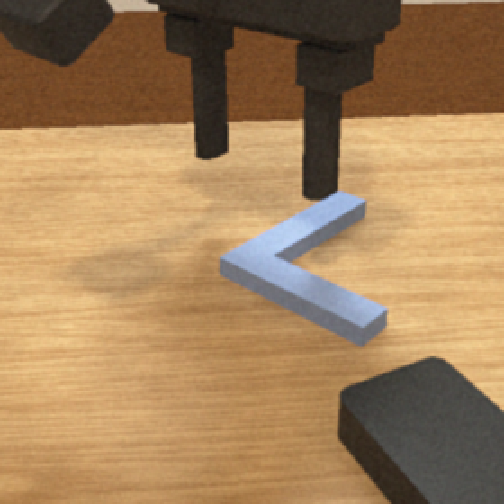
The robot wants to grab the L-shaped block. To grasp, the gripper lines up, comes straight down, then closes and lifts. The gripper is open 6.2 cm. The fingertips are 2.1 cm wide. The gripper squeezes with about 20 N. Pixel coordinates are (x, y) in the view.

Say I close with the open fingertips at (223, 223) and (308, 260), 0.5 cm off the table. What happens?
It's held firmly, and lifts cleanly.
